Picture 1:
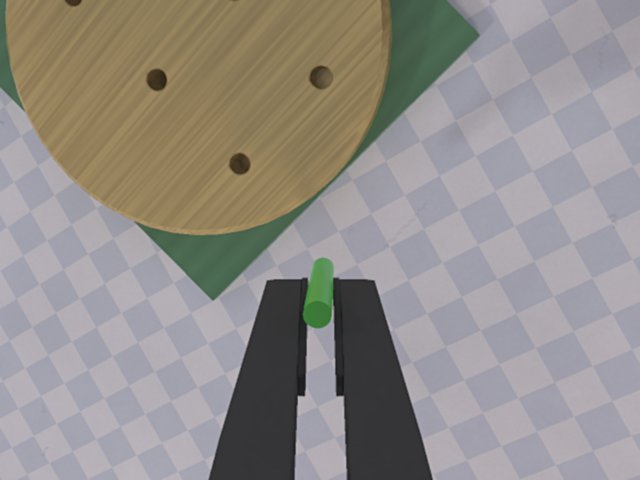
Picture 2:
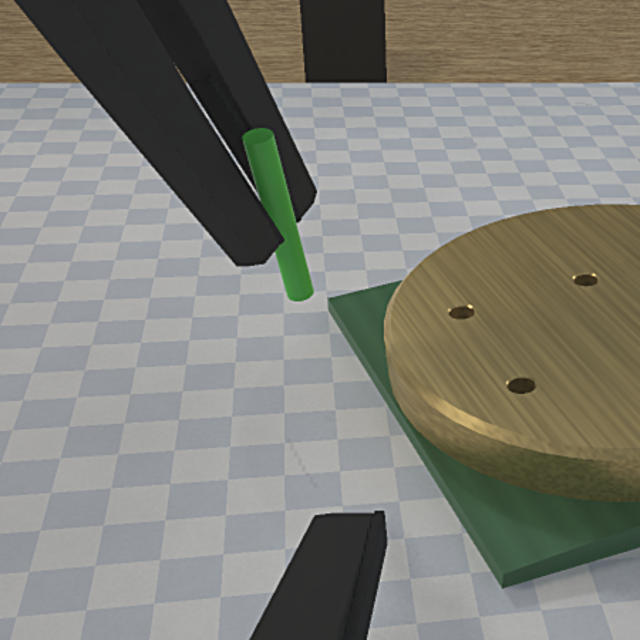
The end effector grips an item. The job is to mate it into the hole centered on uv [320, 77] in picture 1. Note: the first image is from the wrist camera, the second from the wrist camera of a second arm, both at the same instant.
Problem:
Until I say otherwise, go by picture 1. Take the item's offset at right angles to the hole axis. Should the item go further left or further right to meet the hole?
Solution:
left

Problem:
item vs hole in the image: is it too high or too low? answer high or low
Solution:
low

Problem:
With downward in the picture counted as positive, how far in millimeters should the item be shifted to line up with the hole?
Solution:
-39 mm

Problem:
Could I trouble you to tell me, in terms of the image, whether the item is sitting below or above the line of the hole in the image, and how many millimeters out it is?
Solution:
Below, 39 mm

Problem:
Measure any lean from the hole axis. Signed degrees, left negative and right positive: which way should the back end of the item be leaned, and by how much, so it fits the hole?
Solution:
-8°

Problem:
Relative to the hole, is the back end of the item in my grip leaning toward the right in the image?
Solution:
Yes

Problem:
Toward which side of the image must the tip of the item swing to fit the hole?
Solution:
Right
